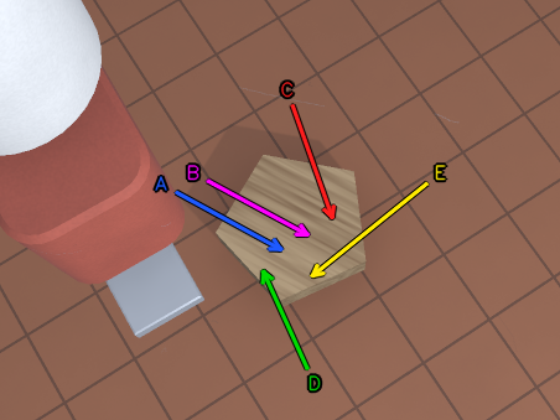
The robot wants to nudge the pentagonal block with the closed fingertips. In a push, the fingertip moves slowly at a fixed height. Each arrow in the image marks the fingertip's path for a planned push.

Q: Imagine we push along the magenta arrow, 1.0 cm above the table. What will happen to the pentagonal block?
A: It slides along with almost no turn.
